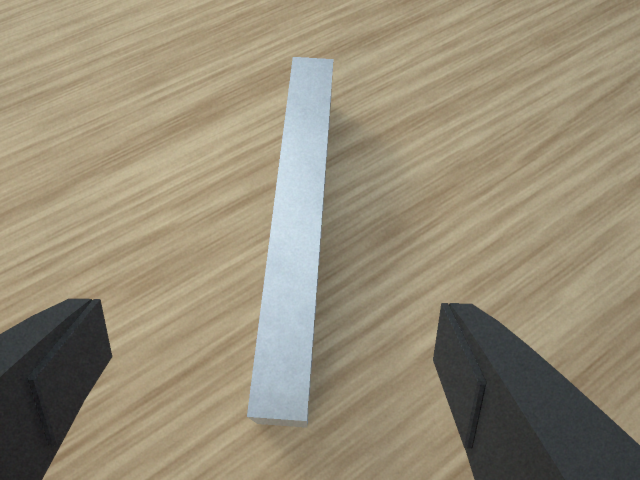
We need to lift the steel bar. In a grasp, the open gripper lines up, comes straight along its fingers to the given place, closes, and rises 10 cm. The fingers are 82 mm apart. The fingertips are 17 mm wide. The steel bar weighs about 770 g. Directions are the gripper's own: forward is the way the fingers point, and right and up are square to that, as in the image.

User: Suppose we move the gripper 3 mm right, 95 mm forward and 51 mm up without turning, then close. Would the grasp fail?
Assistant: Yes

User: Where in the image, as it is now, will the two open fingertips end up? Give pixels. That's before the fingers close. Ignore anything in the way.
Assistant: [192, 79] and [401, 83]

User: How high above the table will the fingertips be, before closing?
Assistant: 55 mm
